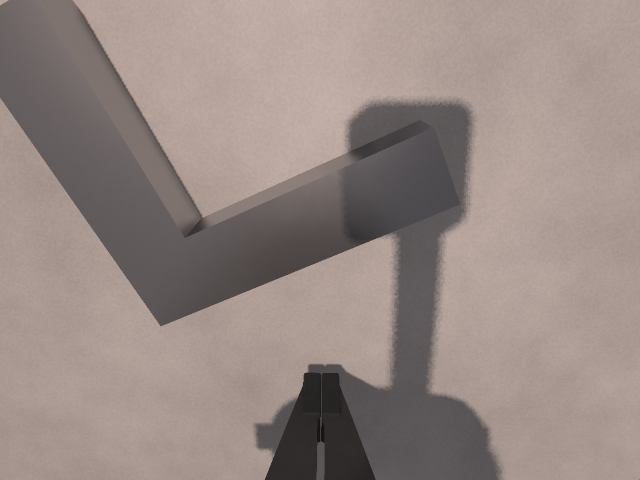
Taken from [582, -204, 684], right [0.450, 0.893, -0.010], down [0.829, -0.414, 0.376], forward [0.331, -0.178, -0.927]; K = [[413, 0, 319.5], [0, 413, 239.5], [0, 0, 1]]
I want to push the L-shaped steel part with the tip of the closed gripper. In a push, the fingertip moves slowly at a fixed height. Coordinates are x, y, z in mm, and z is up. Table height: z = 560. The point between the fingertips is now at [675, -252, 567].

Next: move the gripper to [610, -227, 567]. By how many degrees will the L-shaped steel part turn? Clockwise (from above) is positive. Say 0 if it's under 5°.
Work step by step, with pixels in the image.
The push goes from [321, 386] to [297, 199].
In the image, it goes mostly up.
The center of mass is at [211, 192].
The push's line passes right of the center of mass.
Pushing up, right of the center of mass, turns it counterclockwise.
Answer: -17
